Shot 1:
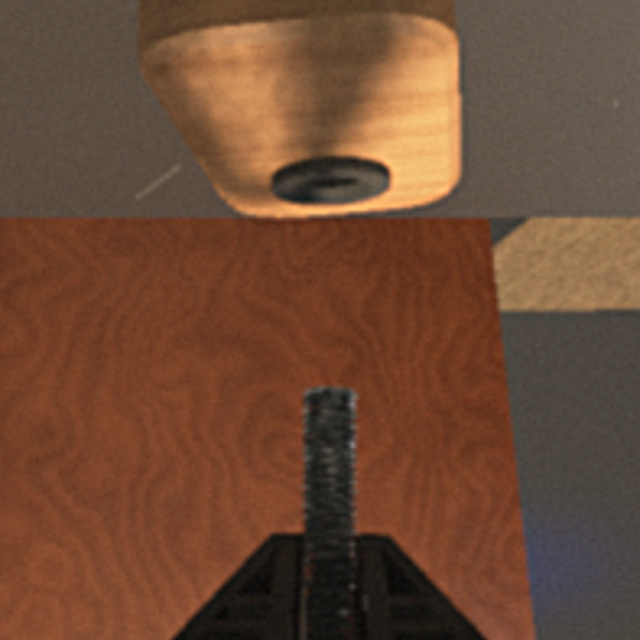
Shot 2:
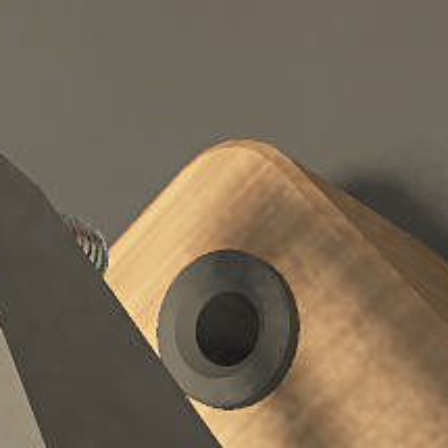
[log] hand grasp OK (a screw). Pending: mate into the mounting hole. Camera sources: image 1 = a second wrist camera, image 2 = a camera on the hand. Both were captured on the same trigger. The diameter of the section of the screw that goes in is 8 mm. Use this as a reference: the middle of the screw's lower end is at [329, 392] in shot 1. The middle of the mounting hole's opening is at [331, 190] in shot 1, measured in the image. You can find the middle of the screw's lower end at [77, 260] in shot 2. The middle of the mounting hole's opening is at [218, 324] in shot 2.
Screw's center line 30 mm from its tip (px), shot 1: [329, 616]
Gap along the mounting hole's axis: 31.6 mm
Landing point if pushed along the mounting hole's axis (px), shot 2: [247, 339]
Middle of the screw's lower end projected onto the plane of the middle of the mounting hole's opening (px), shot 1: [317, 183]
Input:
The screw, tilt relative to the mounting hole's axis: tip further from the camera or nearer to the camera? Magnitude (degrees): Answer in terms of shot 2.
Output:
Further, 9°
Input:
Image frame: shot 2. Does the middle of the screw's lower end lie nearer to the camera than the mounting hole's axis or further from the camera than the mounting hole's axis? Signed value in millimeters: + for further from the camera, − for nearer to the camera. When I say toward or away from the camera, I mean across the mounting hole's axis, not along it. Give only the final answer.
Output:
-4.5
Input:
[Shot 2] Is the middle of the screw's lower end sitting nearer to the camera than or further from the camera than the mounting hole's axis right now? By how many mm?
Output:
Nearer, 4.5 mm
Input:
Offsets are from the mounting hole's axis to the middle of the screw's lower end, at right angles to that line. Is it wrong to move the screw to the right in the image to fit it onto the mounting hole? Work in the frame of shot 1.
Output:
No
